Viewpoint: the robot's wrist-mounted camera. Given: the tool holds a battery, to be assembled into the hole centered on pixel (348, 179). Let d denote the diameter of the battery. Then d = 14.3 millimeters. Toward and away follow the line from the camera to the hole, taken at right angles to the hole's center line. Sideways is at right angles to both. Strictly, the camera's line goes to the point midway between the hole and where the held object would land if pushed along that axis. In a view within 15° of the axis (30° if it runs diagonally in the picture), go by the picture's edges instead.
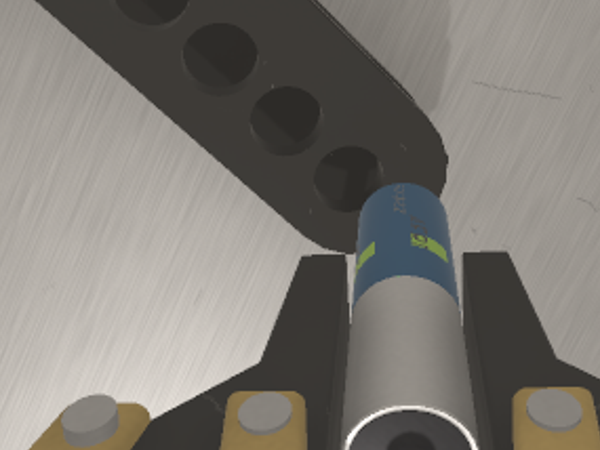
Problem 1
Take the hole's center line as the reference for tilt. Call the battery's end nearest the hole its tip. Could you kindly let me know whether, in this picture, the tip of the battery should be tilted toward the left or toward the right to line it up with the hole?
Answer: The tip should be tilted toward the left.

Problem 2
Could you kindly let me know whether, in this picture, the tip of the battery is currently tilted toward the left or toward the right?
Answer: The tip is tilted toward the right.

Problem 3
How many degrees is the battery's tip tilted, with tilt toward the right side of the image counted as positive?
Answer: 12°

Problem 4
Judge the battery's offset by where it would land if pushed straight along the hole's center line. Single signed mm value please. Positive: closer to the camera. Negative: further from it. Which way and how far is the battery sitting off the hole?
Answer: 7.4

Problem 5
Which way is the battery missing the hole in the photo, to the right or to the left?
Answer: It's missing it to the right.
